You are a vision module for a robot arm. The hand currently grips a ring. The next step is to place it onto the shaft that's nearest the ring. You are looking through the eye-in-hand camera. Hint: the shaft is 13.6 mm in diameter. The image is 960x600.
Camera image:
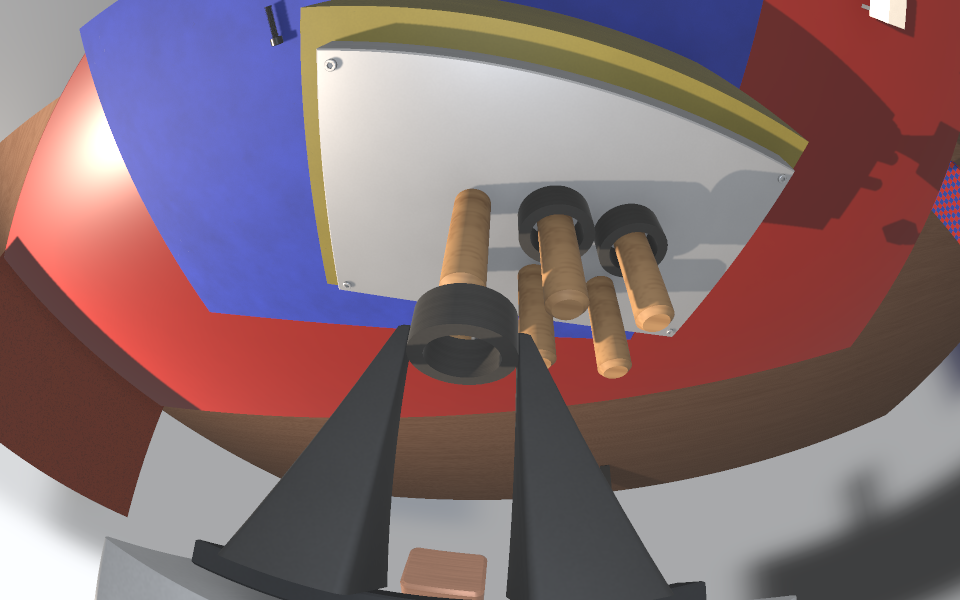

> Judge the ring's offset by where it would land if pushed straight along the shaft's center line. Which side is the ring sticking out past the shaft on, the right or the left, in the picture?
right
